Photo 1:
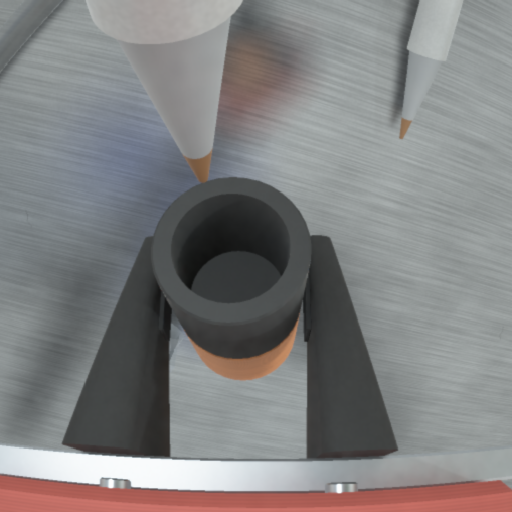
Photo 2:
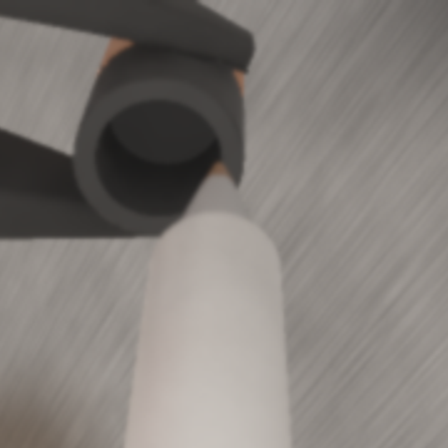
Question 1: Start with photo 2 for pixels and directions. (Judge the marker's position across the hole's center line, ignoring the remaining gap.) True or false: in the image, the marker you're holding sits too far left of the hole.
False
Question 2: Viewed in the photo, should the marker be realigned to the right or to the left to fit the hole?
Left
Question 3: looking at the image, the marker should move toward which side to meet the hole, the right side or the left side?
the left side
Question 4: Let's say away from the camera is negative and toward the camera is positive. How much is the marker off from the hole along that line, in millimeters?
+2 mm
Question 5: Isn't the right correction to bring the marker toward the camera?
No
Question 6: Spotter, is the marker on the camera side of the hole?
Yes
